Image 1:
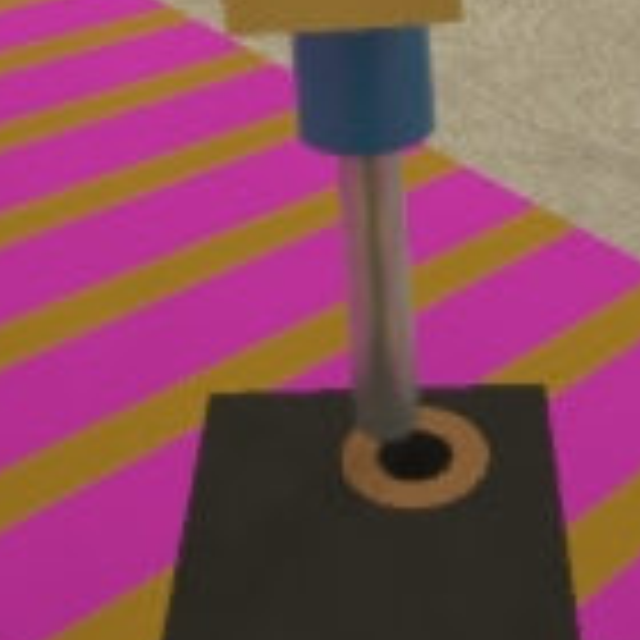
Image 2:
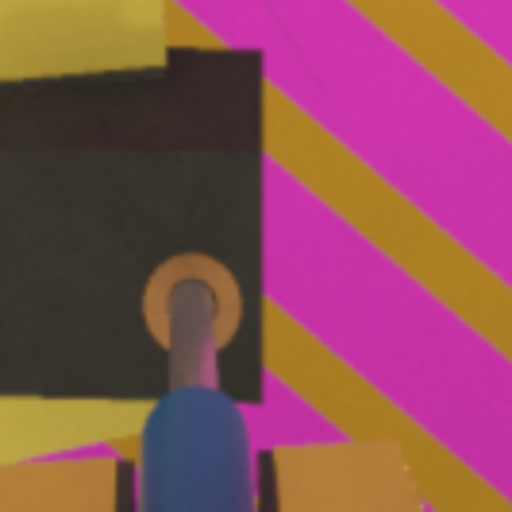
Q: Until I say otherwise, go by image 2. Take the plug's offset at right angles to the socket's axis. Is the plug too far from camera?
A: No
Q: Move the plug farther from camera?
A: Yes
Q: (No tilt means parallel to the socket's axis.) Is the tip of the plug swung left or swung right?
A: It's swung left.
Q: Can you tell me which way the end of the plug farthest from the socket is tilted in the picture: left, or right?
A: Right
